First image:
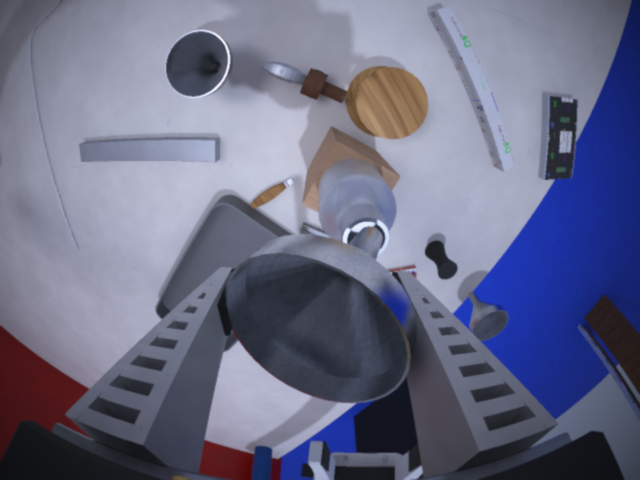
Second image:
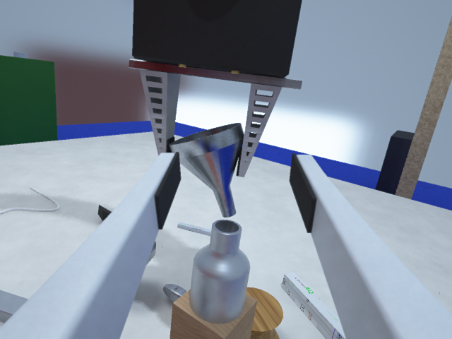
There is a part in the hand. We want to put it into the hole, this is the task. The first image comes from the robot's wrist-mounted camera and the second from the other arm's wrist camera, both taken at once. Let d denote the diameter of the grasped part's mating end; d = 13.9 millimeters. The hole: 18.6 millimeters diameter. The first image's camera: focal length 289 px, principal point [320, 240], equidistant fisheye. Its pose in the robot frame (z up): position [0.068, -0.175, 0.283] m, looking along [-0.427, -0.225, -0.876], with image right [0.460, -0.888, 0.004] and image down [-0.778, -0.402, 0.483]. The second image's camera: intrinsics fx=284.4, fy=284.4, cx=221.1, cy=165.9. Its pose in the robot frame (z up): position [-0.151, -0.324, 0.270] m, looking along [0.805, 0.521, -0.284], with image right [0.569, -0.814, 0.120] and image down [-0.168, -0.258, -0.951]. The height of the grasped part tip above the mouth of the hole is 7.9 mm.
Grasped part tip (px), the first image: [370, 237]
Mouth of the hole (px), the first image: [366, 239]
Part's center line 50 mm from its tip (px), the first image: [328, 308]
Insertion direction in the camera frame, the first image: [0.00, -0.48, 0.88]
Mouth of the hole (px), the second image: [227, 226]
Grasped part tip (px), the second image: [229, 214]
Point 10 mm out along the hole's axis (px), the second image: [228, 214]
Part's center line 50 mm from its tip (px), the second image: [211, 153]
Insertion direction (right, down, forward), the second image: [-0.12, 0.95, 0.28]
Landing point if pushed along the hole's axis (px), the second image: [228, 223]
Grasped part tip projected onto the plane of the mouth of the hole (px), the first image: [367, 229]

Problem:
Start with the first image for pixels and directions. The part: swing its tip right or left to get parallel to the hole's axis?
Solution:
Left

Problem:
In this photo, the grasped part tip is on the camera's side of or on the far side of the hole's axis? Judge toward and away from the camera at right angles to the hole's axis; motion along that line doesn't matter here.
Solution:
Camera's side

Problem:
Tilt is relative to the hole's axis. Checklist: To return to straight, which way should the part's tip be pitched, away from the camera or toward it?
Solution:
The tip should be pitched 8.9° toward the camera.

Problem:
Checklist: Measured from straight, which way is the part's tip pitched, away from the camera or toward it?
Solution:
The tip is pitched 8.9° away from the camera.

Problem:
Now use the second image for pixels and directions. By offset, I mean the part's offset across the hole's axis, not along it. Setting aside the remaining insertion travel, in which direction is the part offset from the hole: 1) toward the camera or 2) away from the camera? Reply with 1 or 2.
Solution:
2

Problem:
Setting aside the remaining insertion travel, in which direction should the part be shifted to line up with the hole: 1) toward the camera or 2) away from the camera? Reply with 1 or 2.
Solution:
1
